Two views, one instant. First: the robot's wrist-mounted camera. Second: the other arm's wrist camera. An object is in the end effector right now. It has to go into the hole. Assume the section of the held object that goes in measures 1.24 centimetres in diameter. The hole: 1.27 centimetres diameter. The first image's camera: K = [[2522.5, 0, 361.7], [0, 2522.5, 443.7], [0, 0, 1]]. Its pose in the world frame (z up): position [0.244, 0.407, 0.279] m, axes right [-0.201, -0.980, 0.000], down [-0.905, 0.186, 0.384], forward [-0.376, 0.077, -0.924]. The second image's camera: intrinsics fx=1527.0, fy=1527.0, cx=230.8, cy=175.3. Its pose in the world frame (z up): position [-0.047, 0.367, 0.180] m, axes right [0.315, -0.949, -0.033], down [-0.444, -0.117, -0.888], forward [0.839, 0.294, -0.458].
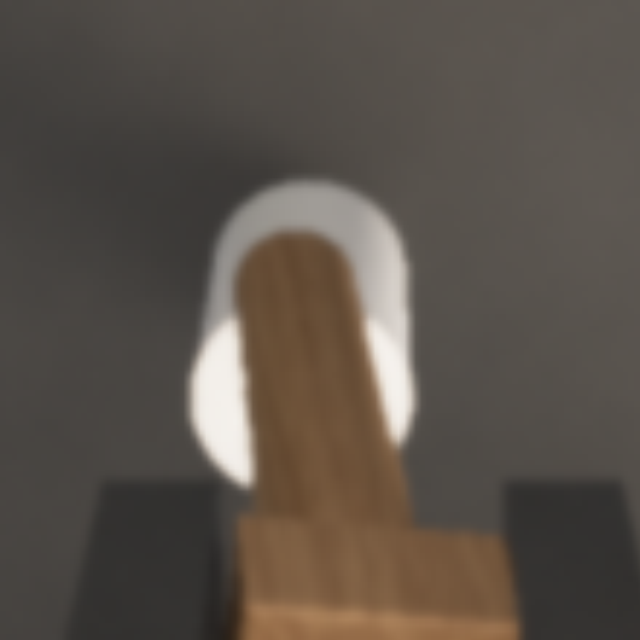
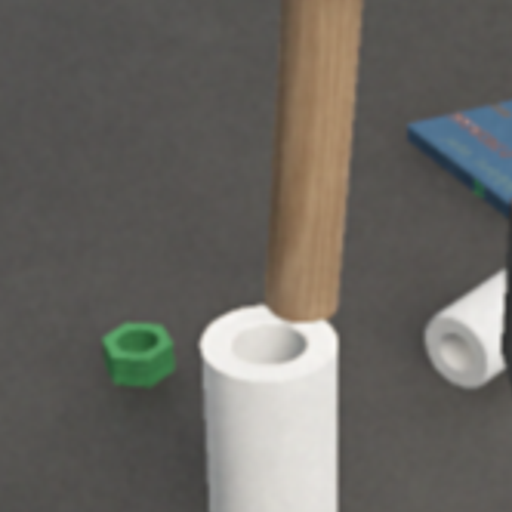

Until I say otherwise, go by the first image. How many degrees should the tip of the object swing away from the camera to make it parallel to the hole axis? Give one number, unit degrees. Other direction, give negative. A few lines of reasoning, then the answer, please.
Tip at [294, 288]
50 mm back along its center line: [328, 491]
If it were straight, that would be at [279, 489]
The difference has a component of 0.2 px closer to the camera
At about 11.28 px/mm, that's 0.2 / 11.28 = 0.0 mm
Its rear end leans asin(0.0 / 50) = 0° that way
Final answer: 0
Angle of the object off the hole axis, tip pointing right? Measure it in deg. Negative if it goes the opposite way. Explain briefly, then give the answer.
Tip at [294, 288]
50 mm back along its center line: [328, 491]
If it were straight, that would be at [279, 489]
The difference has a component of 49.4 px right
At about 12.31 px/mm, that's 49.4 / 12.31 = 4.0 mm
Its rear end leans asin(4.0 / 50) = 5° that way, so its tip points left
Final answer: -5
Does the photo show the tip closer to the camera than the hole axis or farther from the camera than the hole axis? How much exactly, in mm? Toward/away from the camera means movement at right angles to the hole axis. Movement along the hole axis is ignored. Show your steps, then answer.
The first image: tip at [294, 288], hole at [301, 399]
The second image: tip at [300, 303], hole at [269, 342]
Let g be the gap along the axis, d the offset away from the first image's camera, and s the offset to the right in the first image
s ≈ -1.4 mm
In the first image it looks -11.0 mm out along the axis: 0.37 g + 0.93 d + 0.01 s = -11.0
In the second image it looks 6.6 mm out along the axis: 0.83 g - 0.46 d - 0.31 s = 6.6
Solving: g = 0.7 mm, d = -12.1 mm
Final answer: 12.1 mm closer
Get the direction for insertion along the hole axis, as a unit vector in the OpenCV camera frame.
[0.00, -0.38, 0.92]
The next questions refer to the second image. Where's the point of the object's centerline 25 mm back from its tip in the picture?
[309, 175]
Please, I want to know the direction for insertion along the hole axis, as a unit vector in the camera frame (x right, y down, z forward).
[0.03, 0.89, 0.46]
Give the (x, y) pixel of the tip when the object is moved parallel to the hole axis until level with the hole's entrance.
[300, 306]
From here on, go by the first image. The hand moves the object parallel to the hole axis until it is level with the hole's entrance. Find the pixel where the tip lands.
[294, 285]
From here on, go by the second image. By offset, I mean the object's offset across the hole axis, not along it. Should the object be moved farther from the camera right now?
No
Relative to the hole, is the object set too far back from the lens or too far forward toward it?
Too far back from the lens, 11.0 mm.
